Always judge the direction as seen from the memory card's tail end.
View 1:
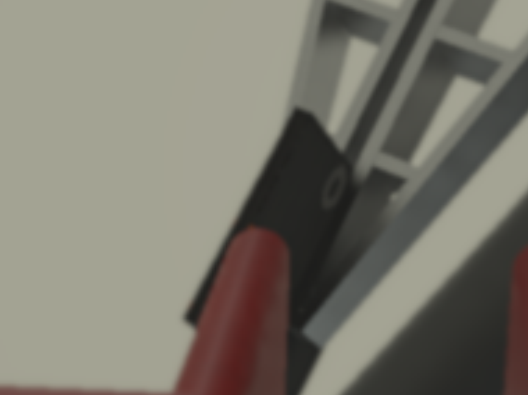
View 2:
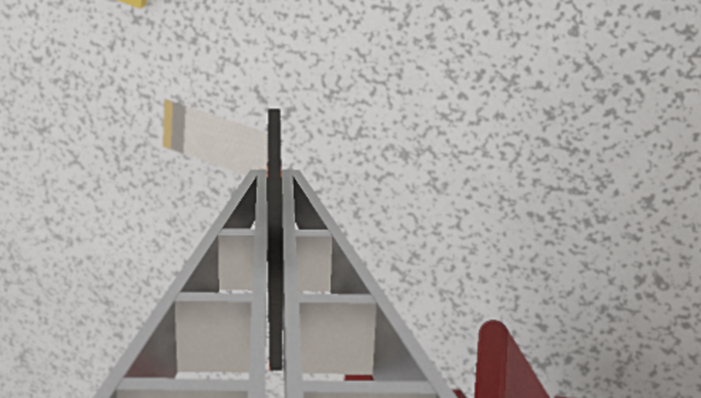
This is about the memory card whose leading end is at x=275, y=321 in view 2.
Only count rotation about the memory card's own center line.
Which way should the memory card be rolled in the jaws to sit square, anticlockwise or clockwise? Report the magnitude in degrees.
0°
